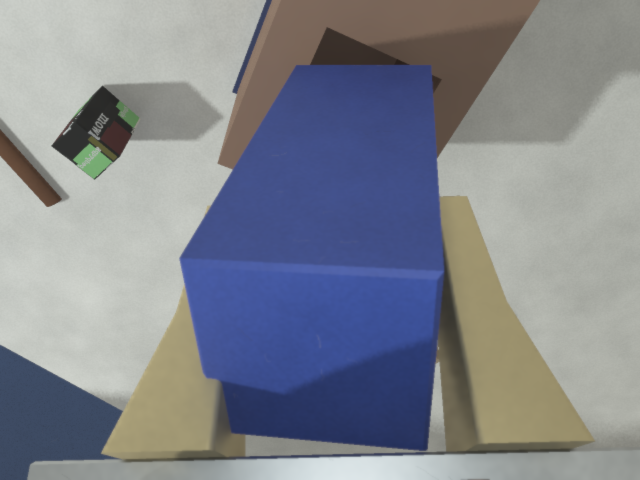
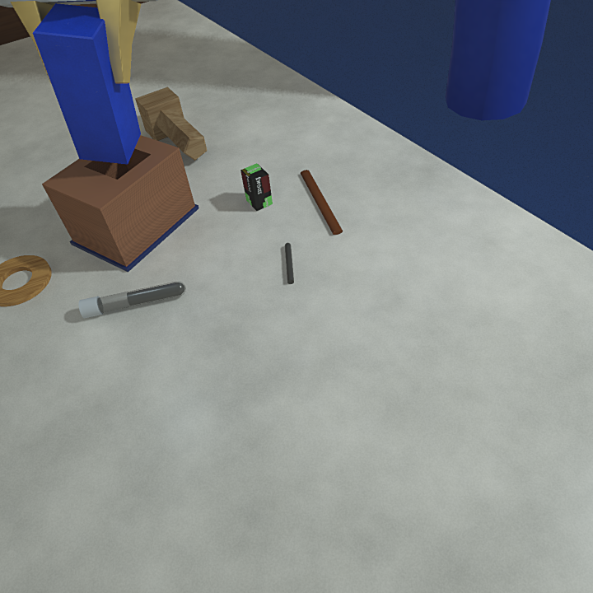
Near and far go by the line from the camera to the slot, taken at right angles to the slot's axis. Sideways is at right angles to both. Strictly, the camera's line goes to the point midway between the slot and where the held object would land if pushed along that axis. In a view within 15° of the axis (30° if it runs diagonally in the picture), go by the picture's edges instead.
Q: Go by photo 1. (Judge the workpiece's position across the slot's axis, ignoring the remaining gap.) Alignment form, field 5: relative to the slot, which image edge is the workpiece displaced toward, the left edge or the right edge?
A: Right edge

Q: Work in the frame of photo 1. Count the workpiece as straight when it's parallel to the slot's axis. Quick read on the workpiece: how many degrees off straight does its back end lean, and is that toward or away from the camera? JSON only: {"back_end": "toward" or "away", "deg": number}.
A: {"back_end": "toward", "deg": 6.0}

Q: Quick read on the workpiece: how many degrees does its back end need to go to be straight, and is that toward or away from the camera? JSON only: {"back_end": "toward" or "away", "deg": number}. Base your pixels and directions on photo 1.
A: {"back_end": "away", "deg": 6.0}

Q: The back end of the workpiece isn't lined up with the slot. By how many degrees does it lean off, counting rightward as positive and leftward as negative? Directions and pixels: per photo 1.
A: -7.1°

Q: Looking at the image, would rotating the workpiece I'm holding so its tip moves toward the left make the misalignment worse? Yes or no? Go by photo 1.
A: No

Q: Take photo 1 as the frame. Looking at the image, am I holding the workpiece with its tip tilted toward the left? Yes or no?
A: No

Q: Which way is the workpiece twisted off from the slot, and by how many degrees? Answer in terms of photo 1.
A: Counterclockwise, 26.7°
